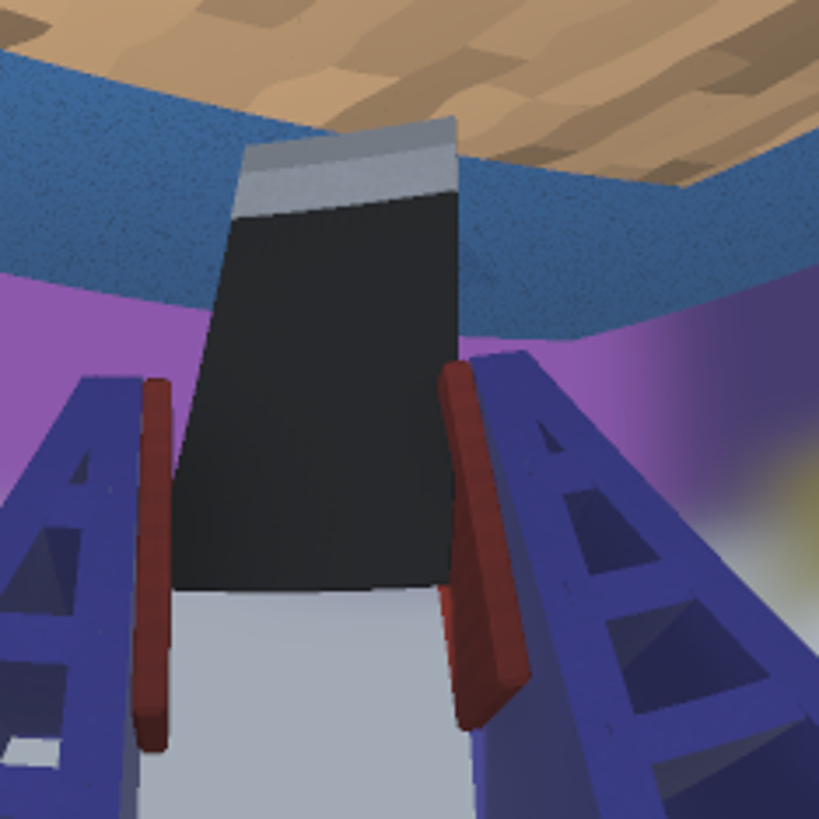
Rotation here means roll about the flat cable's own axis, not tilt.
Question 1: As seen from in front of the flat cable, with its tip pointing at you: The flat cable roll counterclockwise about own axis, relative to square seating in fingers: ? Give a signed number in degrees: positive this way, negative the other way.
-17.0
